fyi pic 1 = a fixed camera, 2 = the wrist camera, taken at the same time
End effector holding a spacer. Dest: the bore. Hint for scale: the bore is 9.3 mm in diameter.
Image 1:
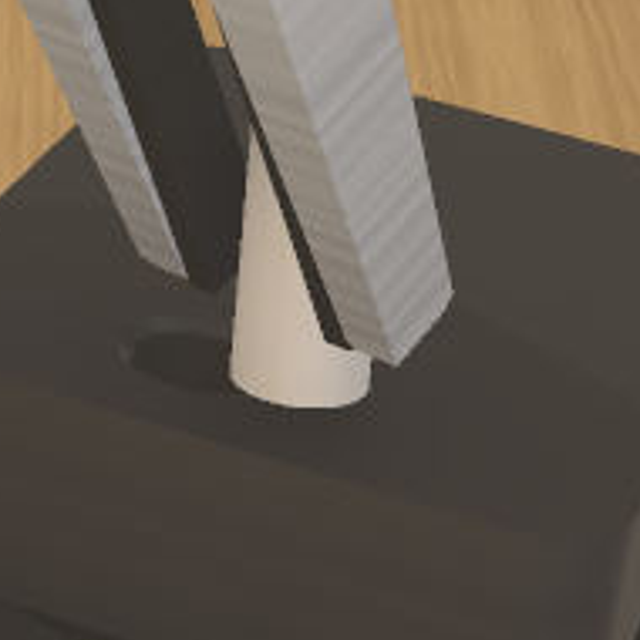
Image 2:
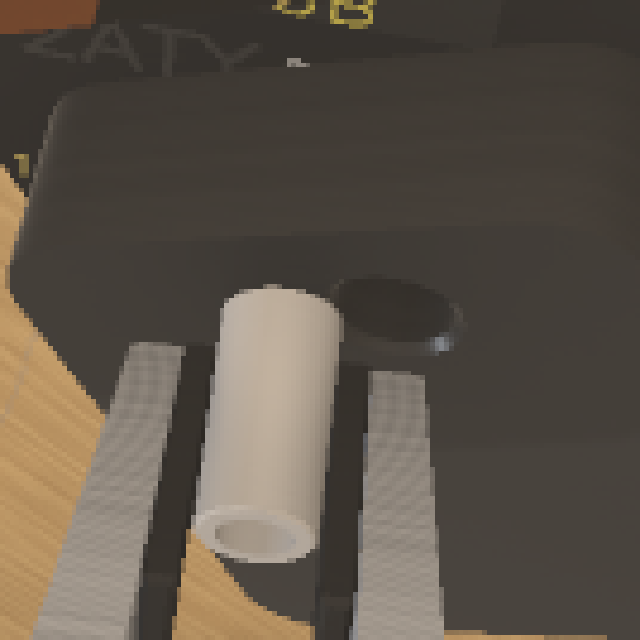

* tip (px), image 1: (299, 378)
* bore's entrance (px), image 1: (199, 353)
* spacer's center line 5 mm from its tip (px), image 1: (305, 306)
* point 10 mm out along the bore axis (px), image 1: (221, 214)
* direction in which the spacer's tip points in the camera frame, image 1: [-0.07, 0.98, 0.18]
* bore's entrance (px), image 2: (392, 317)
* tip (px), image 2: (282, 319)
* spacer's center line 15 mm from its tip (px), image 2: (259, 499)
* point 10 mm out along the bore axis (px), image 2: (368, 435)
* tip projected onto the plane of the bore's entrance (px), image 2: (286, 300)
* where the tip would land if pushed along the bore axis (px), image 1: (295, 402)
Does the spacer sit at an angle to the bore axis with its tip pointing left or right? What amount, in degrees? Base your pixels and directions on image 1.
right, 4°
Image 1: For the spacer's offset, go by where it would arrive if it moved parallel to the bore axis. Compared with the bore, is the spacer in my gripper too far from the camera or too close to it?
It's too close to the camera.
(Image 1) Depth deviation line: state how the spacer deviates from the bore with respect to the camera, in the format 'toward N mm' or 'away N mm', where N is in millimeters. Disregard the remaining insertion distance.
toward 4.4 mm
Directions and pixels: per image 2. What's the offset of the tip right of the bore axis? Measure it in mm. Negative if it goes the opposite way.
-8.0
